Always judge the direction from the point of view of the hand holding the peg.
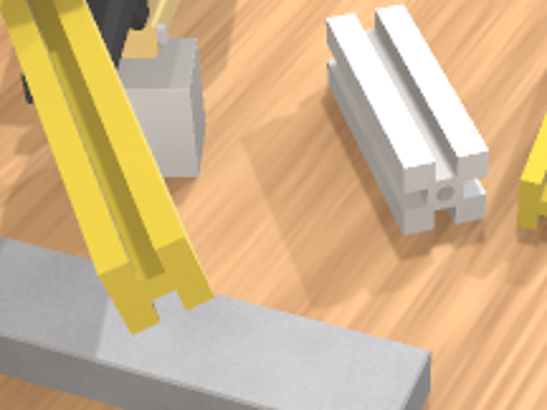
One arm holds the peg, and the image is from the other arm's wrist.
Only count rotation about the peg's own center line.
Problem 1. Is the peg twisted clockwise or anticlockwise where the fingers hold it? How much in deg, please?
14° clockwise
